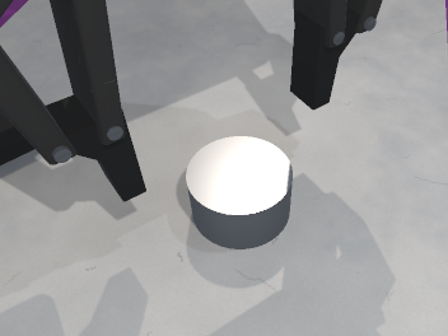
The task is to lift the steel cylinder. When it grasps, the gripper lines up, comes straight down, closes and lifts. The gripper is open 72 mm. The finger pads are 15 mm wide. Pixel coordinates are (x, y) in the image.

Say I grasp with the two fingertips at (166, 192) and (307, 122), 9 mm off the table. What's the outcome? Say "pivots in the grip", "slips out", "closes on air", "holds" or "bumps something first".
slips out
